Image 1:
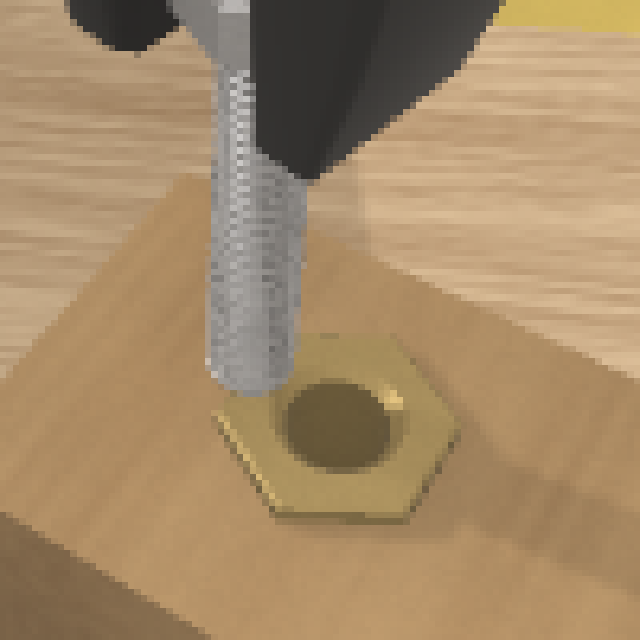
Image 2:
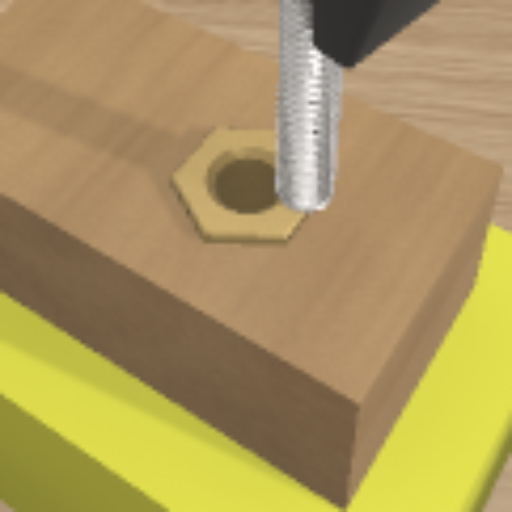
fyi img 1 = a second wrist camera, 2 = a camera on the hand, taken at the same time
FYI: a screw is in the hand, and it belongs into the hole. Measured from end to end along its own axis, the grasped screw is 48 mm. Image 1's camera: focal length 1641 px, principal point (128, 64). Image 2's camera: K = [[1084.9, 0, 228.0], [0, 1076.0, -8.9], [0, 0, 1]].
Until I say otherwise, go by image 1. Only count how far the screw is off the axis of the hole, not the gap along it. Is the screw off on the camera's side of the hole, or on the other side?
the other side

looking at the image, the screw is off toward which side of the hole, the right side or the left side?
the left side

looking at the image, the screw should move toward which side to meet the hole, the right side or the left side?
the right side
